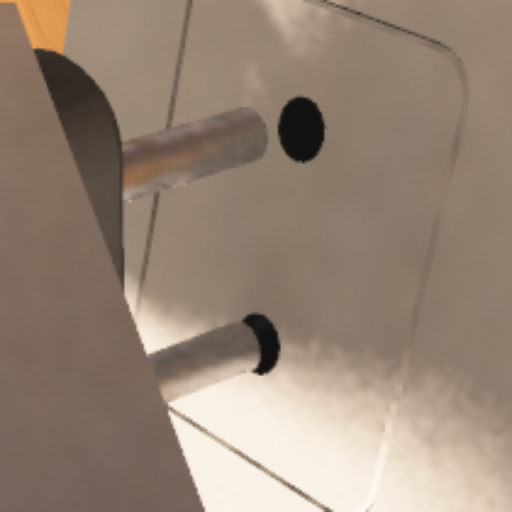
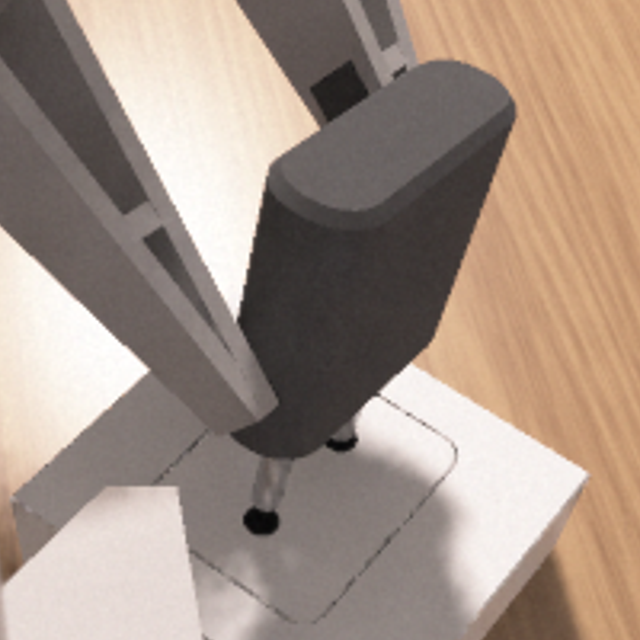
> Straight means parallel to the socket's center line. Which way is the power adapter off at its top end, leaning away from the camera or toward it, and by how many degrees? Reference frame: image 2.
Away from the camera, 9.1°

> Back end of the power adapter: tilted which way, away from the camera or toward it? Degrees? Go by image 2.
Away from the camera, 9.1°

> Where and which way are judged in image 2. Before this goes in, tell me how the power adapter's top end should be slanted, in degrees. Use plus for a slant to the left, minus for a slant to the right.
+5.7°

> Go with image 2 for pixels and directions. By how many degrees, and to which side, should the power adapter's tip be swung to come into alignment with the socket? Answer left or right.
5.7 degrees, right

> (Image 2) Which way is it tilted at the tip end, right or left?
left
